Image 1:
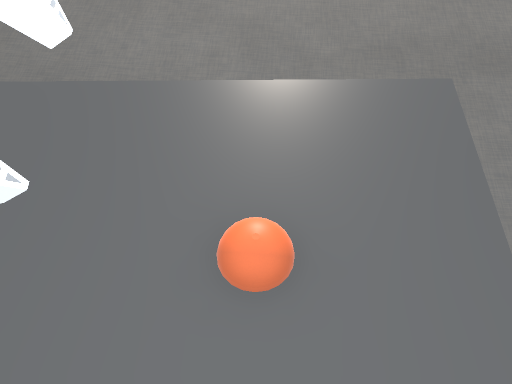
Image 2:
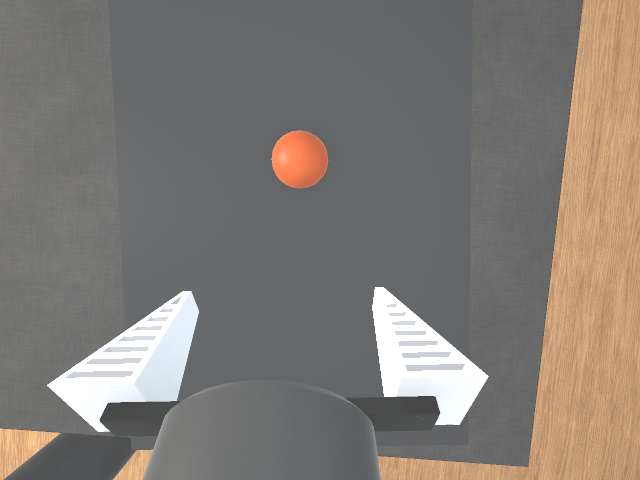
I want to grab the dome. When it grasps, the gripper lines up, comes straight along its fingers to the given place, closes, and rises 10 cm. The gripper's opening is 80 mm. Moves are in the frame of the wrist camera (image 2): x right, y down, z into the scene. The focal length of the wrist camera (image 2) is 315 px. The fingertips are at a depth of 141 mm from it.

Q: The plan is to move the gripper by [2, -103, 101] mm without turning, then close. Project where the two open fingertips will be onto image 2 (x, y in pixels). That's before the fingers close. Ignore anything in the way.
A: [249, 142] and [353, 140]

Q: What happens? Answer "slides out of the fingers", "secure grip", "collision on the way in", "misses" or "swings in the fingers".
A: slides out of the fingers

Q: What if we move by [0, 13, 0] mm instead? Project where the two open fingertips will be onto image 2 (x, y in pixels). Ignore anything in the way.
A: [195, 330] and [373, 326]

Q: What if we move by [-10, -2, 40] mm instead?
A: [204, 283] and [343, 280]
